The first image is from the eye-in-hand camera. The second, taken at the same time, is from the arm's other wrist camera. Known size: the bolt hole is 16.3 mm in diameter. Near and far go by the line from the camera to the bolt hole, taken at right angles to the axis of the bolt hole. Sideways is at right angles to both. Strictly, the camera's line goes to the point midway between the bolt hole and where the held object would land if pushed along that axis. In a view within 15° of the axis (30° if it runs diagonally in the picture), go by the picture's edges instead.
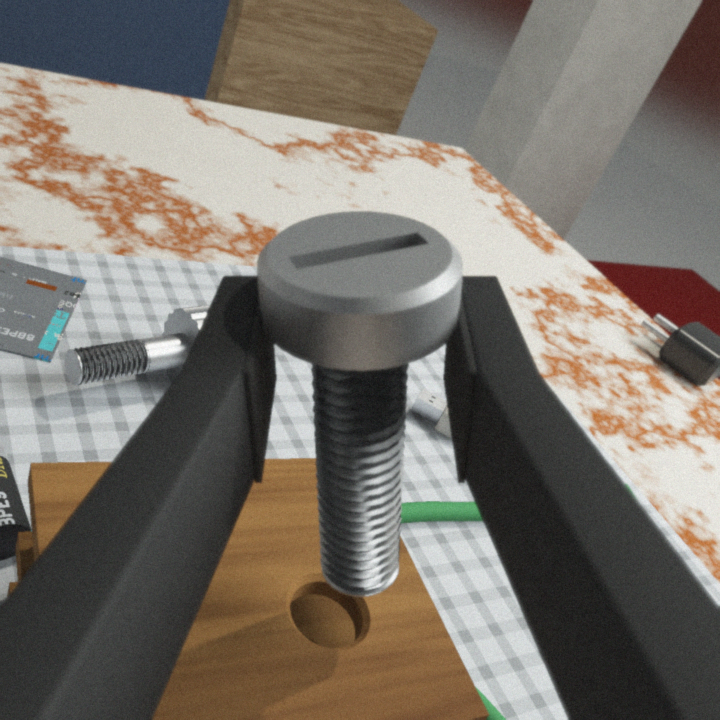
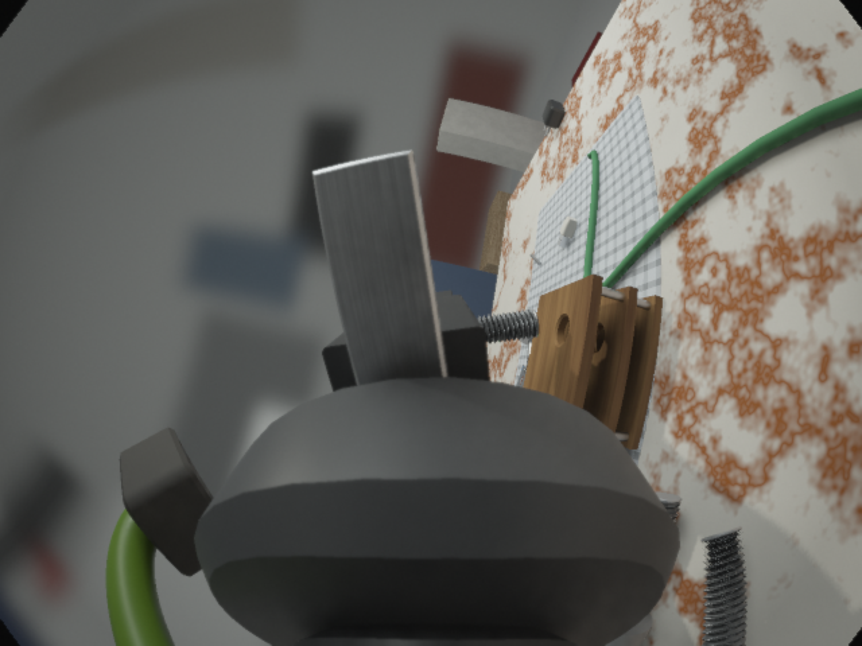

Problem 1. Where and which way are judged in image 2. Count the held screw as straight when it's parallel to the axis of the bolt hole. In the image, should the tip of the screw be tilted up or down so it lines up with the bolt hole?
down

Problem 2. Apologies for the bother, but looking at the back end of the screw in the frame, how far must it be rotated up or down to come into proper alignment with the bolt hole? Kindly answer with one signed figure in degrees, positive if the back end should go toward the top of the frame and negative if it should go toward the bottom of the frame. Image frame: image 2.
+20°

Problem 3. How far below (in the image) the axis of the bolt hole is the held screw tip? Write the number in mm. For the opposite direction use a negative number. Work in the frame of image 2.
-0.5

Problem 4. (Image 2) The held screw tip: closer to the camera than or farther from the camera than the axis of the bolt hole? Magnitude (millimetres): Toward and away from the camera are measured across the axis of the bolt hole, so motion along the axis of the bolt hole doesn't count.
1.3 mm closer

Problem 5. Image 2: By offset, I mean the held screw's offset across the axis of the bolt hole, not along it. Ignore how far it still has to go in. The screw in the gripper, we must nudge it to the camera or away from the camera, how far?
Away from the camera, 1.3 mm.

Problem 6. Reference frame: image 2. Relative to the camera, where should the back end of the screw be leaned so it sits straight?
Toward the camera
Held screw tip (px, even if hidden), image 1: [359, 566]
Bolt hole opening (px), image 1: [328, 610]
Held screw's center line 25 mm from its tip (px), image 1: [359, 474]
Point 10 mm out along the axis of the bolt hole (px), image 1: [344, 580]
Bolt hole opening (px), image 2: [561, 330]
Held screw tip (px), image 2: [535, 323]
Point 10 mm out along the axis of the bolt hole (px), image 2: [545, 326]
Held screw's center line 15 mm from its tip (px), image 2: [508, 326]
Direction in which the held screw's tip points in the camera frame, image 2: [0.99, -0.13, -0.06]
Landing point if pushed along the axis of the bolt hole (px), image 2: [562, 329]
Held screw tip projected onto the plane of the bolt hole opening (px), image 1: [332, 615]
